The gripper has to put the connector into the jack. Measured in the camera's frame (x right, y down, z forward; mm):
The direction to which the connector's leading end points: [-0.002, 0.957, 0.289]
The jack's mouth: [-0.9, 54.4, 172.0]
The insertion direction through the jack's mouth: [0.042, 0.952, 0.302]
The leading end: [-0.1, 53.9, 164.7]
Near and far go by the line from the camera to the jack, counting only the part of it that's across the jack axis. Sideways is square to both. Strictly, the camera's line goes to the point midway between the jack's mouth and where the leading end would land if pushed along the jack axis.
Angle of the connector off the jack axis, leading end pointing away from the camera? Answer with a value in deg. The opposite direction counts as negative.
-0.7
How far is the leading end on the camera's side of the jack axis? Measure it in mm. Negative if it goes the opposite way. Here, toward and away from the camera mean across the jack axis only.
6.9
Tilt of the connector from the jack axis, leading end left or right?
Left
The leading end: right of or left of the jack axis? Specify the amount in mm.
Right, 0.7 mm
